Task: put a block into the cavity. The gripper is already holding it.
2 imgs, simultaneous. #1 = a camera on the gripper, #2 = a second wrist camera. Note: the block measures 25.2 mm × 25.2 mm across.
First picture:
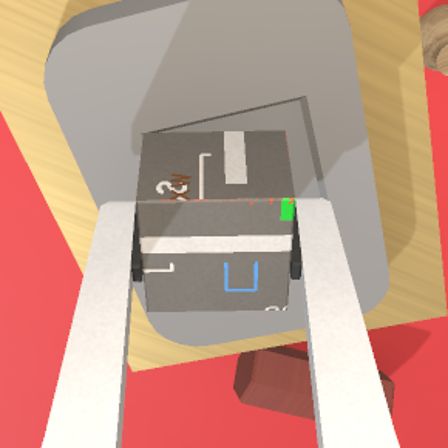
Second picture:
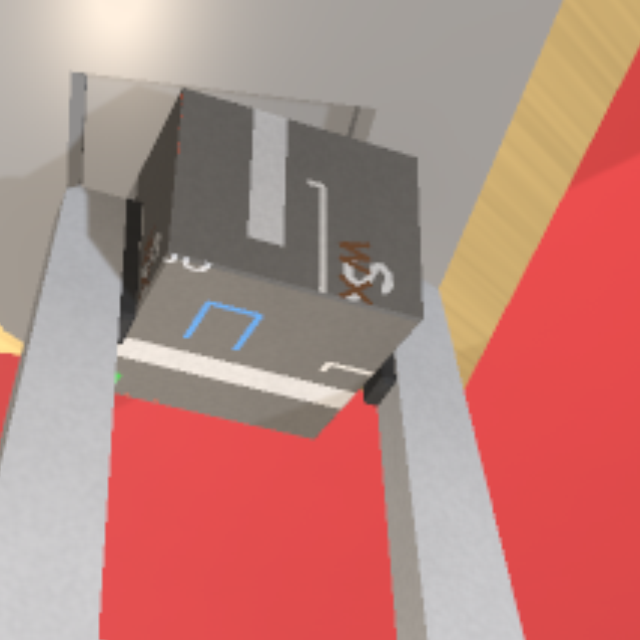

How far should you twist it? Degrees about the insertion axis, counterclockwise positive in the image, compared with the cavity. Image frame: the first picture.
+14
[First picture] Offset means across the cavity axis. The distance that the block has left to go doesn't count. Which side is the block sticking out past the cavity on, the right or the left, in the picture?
left
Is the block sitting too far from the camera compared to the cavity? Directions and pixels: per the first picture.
Yes
